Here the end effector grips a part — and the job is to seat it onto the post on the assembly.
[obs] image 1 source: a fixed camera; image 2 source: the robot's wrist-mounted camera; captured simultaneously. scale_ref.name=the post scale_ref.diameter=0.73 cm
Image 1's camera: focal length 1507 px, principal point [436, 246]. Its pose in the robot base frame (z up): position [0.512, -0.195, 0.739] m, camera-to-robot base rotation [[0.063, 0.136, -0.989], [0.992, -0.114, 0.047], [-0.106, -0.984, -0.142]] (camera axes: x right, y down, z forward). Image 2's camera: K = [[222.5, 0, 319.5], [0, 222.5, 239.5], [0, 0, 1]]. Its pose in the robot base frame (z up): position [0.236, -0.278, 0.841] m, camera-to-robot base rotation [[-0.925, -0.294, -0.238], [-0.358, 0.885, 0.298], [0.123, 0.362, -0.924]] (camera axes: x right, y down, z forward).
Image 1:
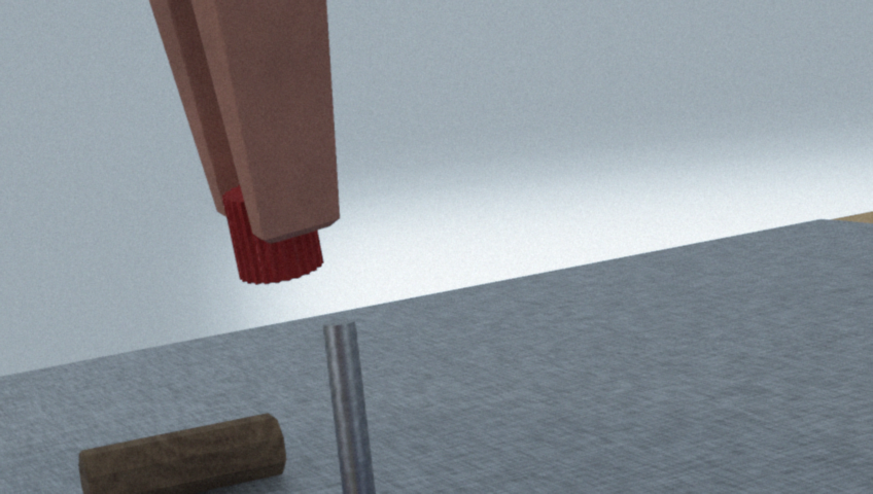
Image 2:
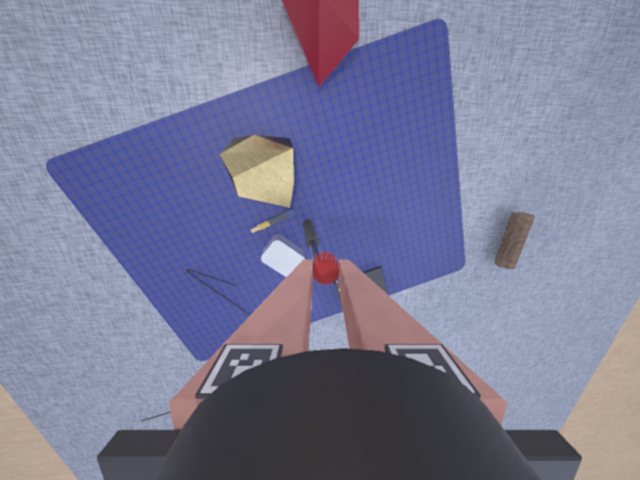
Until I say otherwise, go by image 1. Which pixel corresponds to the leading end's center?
[281, 269]
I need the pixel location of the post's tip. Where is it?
[338, 322]
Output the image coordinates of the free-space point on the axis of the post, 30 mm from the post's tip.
[322, 186]
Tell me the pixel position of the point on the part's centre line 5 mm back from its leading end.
[277, 247]
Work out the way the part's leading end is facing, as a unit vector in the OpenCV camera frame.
[0.16, 0.94, 0.30]
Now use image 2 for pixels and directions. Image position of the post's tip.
[318, 267]
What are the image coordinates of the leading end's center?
[325, 262]
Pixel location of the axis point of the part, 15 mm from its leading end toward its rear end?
[325, 270]
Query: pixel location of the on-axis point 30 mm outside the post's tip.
[323, 287]
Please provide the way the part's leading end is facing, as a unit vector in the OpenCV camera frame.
[0.00, -0.25, 0.97]
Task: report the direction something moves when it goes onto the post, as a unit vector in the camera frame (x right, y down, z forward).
[-0.12, -0.36, 0.92]
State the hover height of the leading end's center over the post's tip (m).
0.013 m
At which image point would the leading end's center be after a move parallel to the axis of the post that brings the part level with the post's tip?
[322, 255]
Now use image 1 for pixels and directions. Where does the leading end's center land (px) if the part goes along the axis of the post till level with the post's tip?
[289, 328]
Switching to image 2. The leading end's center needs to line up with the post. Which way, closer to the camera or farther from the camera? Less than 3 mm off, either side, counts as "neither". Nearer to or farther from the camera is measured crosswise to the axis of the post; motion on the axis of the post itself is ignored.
farther
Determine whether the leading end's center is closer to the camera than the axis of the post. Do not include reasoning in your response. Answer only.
yes
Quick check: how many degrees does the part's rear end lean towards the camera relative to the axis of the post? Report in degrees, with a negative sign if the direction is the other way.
8
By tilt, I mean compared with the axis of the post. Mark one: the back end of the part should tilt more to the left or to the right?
right
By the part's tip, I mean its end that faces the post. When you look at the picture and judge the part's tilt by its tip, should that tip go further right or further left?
The tip should go further left.
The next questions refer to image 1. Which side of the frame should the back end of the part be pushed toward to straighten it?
Right
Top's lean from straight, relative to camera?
9° toward the camera.
